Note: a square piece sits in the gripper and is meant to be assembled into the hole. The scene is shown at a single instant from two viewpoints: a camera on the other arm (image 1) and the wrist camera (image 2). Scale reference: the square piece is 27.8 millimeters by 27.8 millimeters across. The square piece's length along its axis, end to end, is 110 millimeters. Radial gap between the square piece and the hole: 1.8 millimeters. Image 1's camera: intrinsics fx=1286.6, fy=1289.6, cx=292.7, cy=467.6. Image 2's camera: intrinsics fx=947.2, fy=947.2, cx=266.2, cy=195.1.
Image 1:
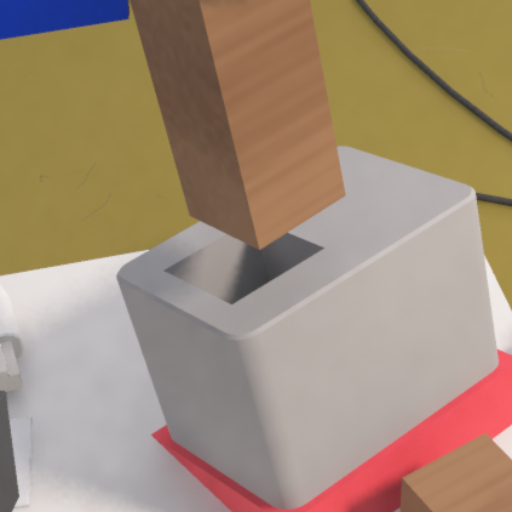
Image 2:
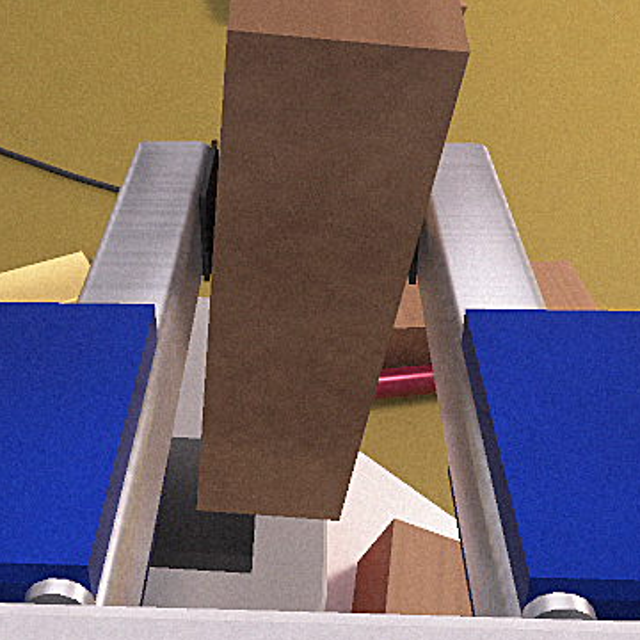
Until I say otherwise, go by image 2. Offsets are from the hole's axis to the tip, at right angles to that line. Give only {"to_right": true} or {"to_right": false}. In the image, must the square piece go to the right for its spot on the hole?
{"to_right": false}
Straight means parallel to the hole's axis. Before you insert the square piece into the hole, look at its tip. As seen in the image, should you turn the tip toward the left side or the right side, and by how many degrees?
The right side, 3.2 degrees
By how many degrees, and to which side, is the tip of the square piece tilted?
3.2° to the left
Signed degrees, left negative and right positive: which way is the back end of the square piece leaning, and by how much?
+3.2°
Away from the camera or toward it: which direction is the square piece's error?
Toward the camera.
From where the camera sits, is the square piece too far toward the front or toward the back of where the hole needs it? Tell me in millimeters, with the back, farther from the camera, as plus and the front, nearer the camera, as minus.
-2 mm
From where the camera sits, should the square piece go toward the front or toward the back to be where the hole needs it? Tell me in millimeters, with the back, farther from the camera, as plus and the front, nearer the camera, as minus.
+2 mm
